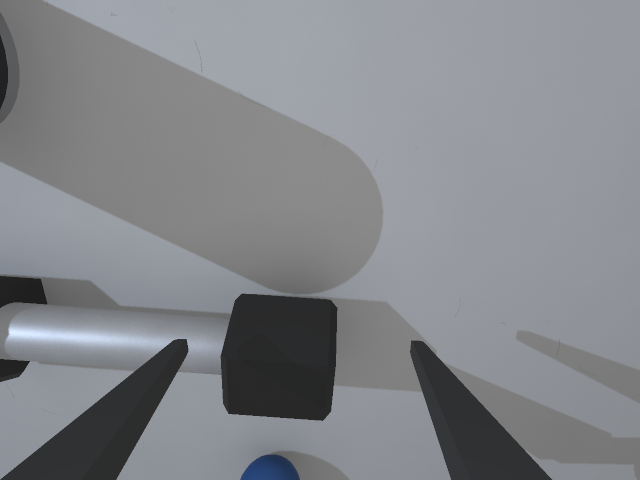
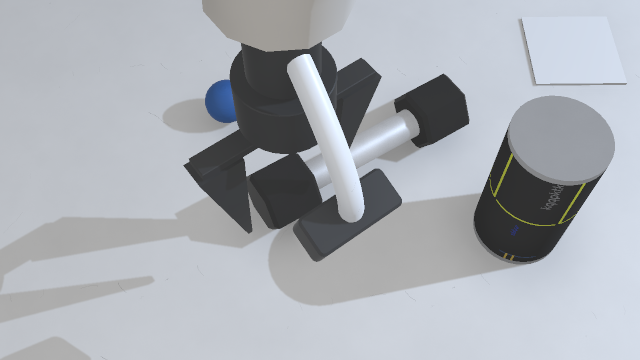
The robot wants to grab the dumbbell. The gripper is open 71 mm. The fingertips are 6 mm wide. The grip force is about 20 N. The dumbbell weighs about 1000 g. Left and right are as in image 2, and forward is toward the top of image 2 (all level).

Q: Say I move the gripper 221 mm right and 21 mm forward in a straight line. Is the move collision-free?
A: No.
